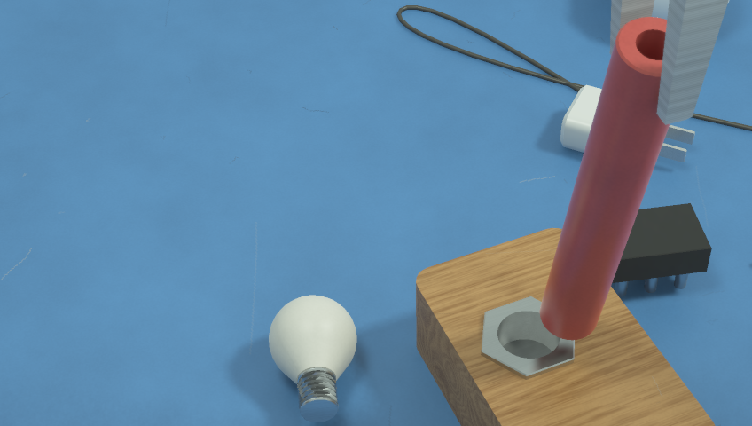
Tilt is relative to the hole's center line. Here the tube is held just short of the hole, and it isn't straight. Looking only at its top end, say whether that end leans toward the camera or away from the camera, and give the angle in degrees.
Toward the camera, 11°
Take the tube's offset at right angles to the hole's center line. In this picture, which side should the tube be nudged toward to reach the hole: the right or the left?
It should be nudged toward the left.
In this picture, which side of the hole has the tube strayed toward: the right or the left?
It has strayed toward the right.
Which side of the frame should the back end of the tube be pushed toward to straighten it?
Left
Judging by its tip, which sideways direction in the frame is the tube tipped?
Left
